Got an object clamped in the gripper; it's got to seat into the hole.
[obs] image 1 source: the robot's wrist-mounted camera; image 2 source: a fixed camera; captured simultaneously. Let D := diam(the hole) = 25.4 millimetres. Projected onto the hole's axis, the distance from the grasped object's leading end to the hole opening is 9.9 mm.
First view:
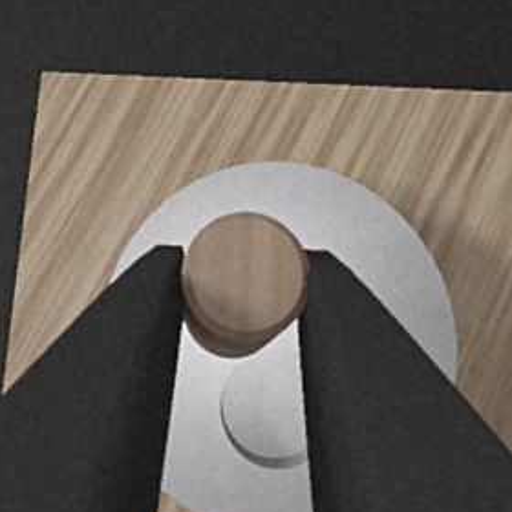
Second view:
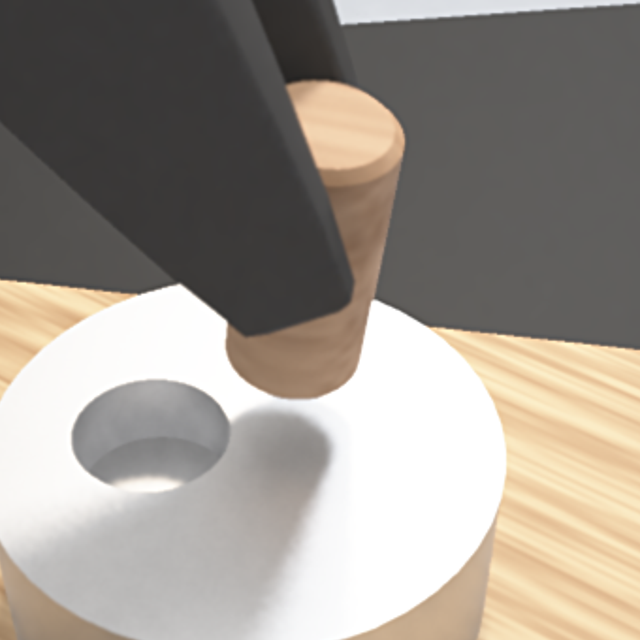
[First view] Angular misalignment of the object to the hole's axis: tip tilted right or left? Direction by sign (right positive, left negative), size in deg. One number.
-4
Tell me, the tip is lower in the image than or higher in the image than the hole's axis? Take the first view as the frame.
Higher
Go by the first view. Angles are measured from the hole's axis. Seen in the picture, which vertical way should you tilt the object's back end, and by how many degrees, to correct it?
Down, 6°
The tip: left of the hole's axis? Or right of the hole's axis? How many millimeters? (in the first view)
9.9 mm left
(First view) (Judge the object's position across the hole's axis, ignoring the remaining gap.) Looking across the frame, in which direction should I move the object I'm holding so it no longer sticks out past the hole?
To the right.
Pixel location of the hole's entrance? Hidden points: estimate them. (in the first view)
[276, 407]
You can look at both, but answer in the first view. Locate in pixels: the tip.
[231, 307]
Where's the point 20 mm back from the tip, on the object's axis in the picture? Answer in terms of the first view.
[237, 294]
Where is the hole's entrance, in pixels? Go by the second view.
[150, 432]
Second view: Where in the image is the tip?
[292, 355]
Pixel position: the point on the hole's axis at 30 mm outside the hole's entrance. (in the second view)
[135, 285]
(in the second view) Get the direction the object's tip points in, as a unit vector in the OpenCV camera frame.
[-0.11, 0.64, 0.76]
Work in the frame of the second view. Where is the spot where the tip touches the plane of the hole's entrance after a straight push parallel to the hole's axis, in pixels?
[292, 400]
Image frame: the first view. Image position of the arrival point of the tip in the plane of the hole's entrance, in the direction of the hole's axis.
[232, 308]
